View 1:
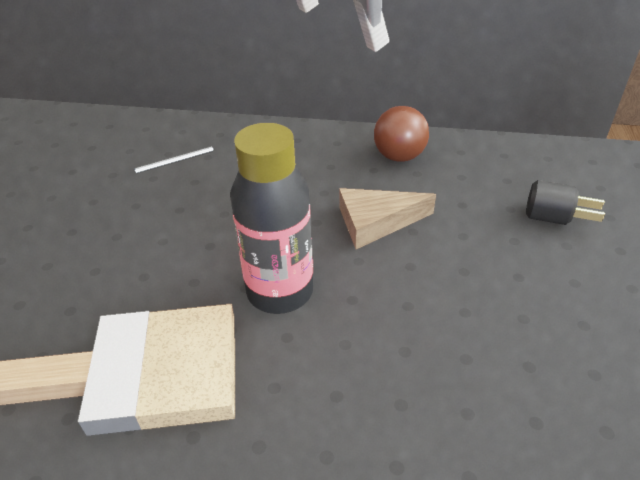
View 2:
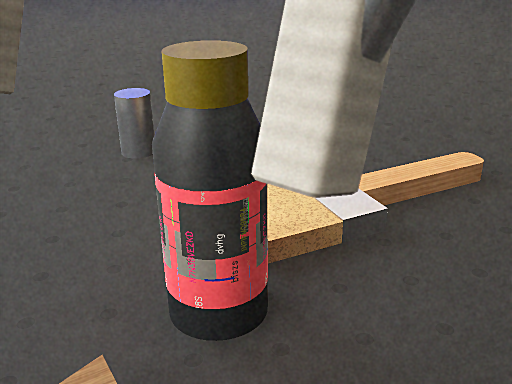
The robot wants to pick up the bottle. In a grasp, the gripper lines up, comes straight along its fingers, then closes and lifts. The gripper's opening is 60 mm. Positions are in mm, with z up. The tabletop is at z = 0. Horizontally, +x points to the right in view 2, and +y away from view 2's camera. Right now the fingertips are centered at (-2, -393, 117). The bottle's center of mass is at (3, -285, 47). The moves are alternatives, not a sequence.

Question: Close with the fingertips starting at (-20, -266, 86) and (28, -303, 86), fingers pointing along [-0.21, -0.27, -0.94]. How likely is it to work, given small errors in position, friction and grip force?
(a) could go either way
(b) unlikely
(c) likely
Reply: c

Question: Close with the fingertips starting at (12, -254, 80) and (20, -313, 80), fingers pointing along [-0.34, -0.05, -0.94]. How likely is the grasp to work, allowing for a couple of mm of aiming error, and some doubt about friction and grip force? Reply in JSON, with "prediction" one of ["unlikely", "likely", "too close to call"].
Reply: {"prediction": "too close to call"}

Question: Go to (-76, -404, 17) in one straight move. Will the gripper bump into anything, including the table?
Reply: Yes
